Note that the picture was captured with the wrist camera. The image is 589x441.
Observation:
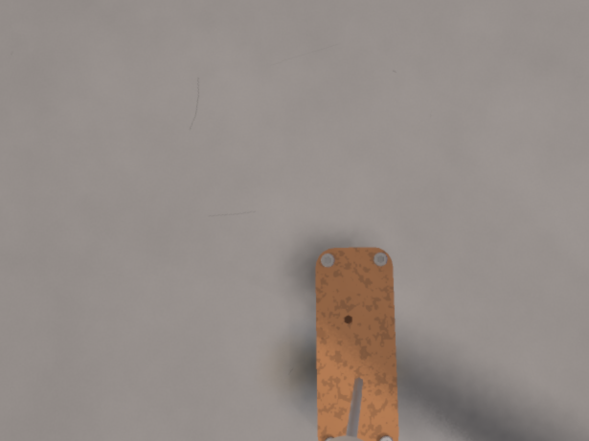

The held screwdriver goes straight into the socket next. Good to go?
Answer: Not yet. Swing the held screwdriver's rear end 7° to the right and 17° toward the top of the picture, pivoting on its tip. Shift the held screwdriver 0.4 cm to the left and 2.1 cm toward the top of the picture. Then guide it straight in.
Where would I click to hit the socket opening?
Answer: (348, 319)
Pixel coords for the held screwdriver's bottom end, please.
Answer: (358, 381)
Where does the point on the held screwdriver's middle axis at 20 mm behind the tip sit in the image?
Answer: (354, 410)
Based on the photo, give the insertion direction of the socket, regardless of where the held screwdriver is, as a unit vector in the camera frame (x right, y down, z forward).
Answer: [-0.01, 0.15, 0.99]
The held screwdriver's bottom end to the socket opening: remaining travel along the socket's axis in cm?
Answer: Unclear from nearly end-on: probably 1.5 to 3.8 cm. A look from the side would help.
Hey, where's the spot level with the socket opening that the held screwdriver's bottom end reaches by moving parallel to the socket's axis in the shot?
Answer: (356, 370)
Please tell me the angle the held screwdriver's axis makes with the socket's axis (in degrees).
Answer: 18
